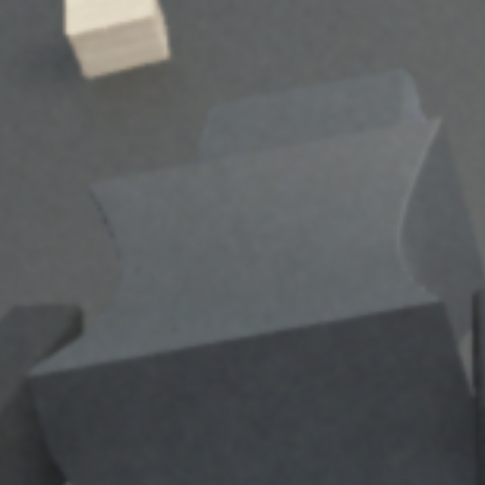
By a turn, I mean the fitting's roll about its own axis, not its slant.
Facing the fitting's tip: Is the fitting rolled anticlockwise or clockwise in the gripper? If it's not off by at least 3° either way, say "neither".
Clockwise

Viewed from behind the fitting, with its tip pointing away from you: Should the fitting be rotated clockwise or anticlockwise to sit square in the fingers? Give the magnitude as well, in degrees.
Clockwise, 11°

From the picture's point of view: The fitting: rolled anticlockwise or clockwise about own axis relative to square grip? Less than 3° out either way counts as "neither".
Anticlockwise

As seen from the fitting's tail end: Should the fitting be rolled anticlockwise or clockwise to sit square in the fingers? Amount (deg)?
Clockwise, 11°
